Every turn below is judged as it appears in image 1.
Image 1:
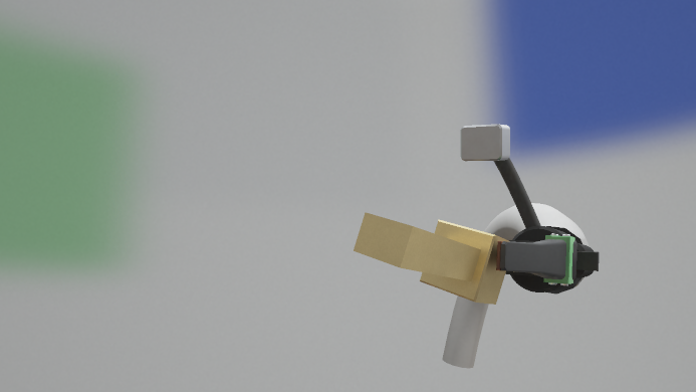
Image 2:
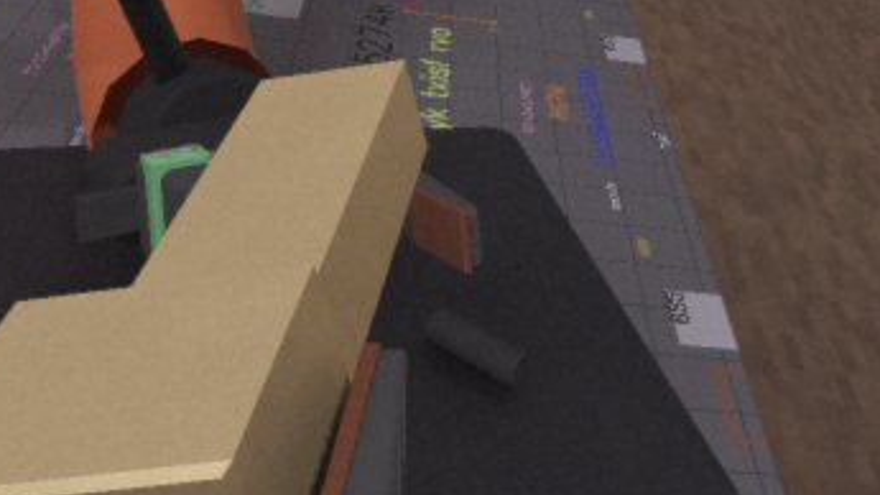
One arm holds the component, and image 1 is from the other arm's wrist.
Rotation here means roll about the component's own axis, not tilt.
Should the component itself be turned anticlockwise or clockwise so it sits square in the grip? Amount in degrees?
Anticlockwise, 13°
